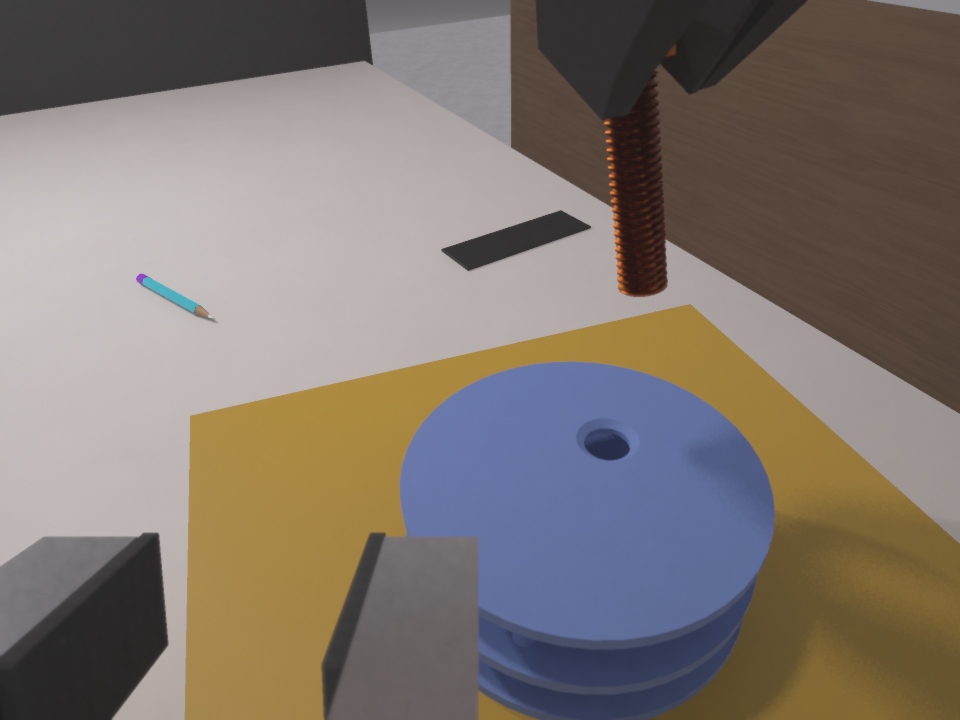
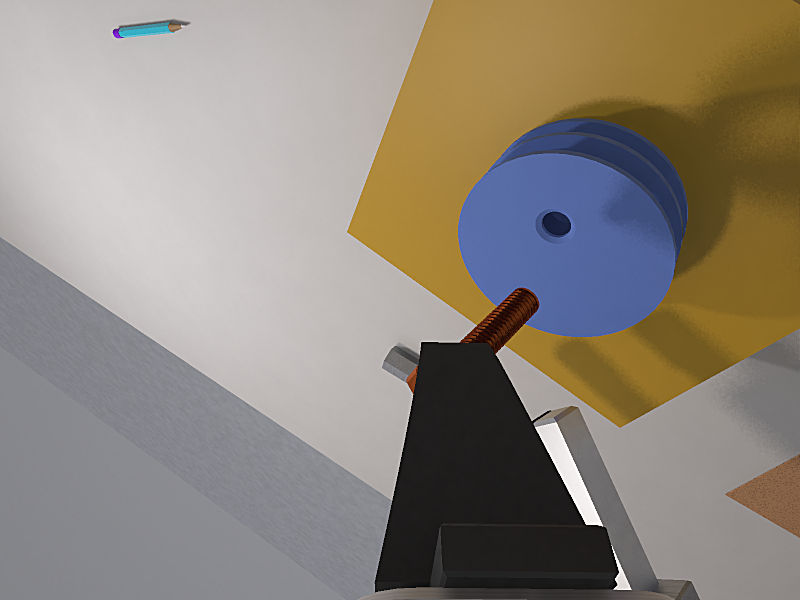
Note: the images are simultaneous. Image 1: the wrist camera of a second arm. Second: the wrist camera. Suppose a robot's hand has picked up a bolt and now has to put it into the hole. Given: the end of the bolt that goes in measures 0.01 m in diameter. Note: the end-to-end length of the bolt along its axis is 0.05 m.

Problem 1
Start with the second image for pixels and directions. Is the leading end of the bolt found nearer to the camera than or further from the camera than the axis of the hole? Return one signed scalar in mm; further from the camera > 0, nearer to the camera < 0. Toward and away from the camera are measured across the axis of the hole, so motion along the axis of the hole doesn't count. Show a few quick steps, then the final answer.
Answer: The second image: tip at (526, 299), hole at (554, 226)
The first image: tip at (642, 287), hole at (607, 439)
Let g be the gap along the axis, d the offset away from the second image's camera, and s the offset to the right in the second image
s ≈ 4.1 mm
In the second image it looks 24.2 mm out along the axis: 0.57 g + 0.82 d - 0.01 s = 24.2
In the first image it looks 31.0 mm out along the axis: 0.73 g - 0.44 d - 0.52 s = 31.0
Solving: g = 44.5 mm, d = -1.4 mm
=> -1.4
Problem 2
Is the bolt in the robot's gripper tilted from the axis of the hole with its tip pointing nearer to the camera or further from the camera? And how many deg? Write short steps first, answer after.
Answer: If it were straight, the bolt would be seen about 43° from end-on
It's seen about 47° from end-on
Its rear end leans 47 - 43 = 4° further from the camera, so its tip points nearer to the camera
=> 4° nearer
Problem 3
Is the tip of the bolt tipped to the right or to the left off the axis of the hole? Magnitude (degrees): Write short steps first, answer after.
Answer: Tip at (526, 299)
20 mm back along its center line: (491, 334)
If it were straight, that would be at (503, 339)
The difference has a component of 13.4 px to the left
At about 3.41 px/mm, that's 13.4 / 3.41 = 3.9 mm
Its rear end leans asin(3.9 / 20) = 11° that way, so its tip points to the right
=> 11° right
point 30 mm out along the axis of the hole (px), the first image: (619, 338)
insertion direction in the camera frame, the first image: [0.03, 0.80, 0.59]
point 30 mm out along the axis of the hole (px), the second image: (528, 270)
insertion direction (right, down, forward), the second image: [0.49, -0.59, 0.64]
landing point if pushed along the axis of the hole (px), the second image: (566, 229)
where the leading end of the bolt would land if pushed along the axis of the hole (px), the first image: (622, 448)
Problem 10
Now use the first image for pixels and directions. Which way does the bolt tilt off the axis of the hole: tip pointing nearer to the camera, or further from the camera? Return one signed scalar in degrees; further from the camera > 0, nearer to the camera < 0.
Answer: -6
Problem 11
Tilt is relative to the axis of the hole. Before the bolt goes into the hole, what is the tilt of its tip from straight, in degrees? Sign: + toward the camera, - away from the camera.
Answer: +6°
